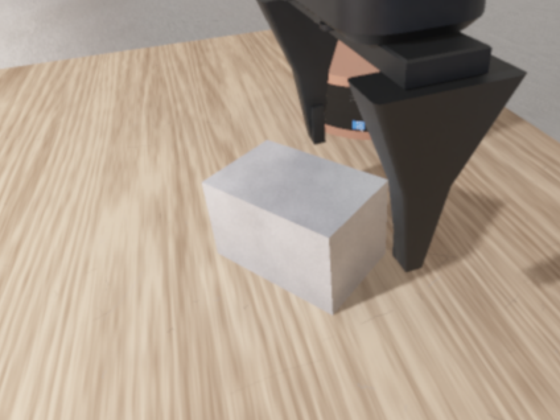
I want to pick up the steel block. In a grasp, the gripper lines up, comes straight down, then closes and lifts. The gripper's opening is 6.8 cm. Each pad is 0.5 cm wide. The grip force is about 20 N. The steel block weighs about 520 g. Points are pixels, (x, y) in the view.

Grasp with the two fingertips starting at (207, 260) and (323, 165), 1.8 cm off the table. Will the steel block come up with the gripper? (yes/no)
yes
